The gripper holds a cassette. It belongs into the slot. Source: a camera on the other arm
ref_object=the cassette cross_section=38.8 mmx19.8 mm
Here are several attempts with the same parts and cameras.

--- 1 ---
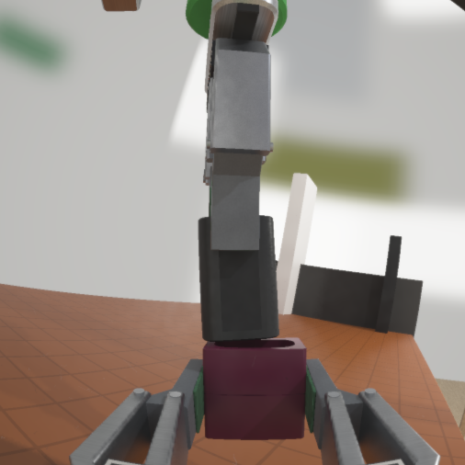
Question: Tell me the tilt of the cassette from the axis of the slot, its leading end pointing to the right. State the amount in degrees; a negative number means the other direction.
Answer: 3
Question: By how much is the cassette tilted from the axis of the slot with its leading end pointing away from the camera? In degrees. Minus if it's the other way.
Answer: 0
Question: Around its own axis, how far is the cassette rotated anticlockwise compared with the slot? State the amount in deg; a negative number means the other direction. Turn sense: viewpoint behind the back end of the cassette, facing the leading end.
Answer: 7
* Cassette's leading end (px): [240, 337]
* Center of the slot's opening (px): [254, 343]
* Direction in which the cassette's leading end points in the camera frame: [0.05, 0.99, -0.16]

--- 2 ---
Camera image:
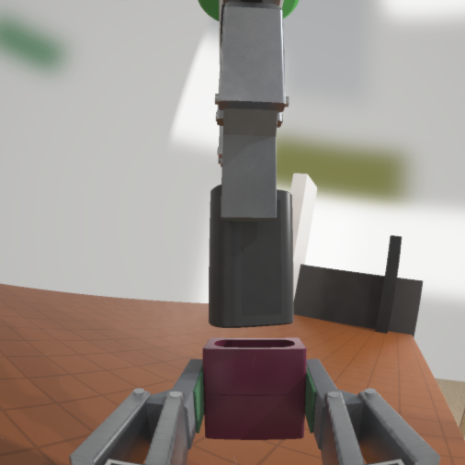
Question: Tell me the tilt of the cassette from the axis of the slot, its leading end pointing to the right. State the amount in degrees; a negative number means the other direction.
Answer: 0
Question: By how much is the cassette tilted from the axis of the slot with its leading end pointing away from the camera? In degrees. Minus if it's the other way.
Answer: -1
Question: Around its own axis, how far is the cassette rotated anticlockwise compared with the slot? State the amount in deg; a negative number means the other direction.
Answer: 26
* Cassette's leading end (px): [252, 324]
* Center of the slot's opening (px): [254, 343]
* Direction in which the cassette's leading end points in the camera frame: [0.00, 0.99, -0.17]

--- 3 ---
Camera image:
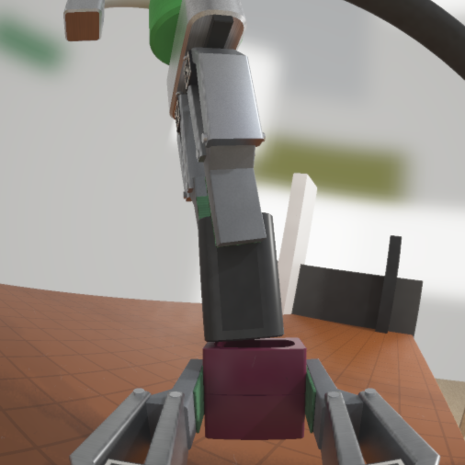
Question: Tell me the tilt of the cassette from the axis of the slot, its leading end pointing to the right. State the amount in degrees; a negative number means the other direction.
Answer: 5
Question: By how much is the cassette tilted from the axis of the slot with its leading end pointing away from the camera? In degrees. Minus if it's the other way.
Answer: -7
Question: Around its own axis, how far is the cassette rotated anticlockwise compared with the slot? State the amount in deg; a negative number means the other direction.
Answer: 1
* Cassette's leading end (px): [244, 338]
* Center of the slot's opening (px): [254, 343]
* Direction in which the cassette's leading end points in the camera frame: [0.08, 0.96, -0.27]

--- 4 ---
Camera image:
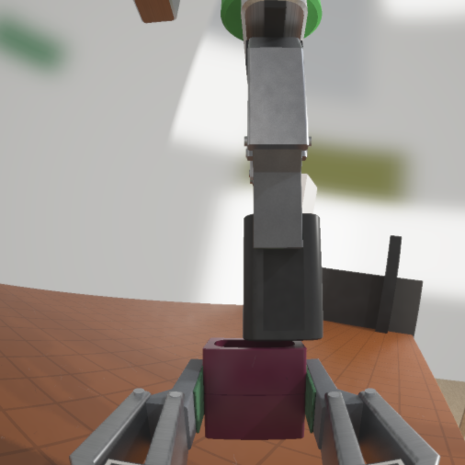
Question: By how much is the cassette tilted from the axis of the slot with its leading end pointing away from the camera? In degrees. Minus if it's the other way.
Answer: -5
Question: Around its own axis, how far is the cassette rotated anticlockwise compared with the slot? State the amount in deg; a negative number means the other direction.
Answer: -2
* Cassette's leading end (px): [282, 339]
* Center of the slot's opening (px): [254, 343]
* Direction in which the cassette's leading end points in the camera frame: [0.00, 0.97, -0.24]

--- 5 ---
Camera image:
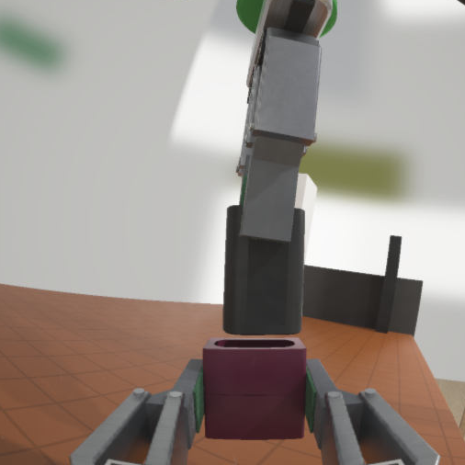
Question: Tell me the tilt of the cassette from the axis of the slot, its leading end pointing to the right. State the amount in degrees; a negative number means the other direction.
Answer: -2
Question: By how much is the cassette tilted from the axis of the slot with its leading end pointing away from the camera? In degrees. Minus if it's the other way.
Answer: 3
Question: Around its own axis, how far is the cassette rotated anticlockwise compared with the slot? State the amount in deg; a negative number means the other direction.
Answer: 9
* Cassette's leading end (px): [261, 331]
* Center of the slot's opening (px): [254, 343]
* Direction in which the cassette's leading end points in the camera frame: [-0.03, 0.99, -0.10]

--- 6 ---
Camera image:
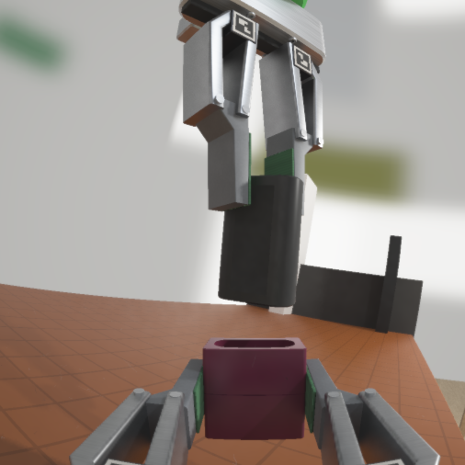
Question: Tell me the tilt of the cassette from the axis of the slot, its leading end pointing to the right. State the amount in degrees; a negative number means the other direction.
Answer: -4
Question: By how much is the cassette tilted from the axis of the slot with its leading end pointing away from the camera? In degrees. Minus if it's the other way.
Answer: 4
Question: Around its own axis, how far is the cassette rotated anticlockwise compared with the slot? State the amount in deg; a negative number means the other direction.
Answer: -25
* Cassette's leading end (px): [255, 301]
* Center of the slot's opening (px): [254, 343]
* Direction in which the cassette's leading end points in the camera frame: [-0.08, 0.99, -0.08]

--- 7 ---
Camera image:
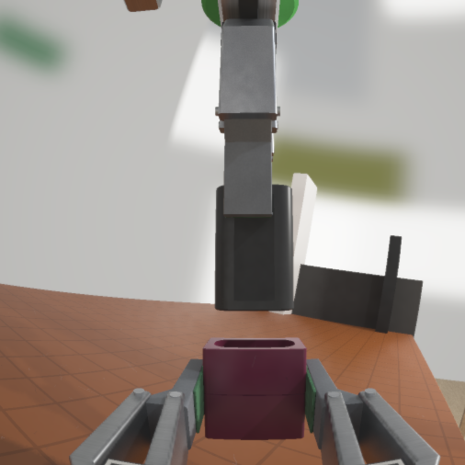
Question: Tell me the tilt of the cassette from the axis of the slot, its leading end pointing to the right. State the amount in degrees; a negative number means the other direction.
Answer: 0
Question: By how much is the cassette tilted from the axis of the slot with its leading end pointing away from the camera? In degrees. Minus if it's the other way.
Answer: 0
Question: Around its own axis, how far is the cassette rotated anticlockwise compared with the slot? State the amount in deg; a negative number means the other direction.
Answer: 0
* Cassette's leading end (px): [254, 309]
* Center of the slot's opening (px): [254, 343]
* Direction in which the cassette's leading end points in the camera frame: [0.00, 0.99, -0.16]
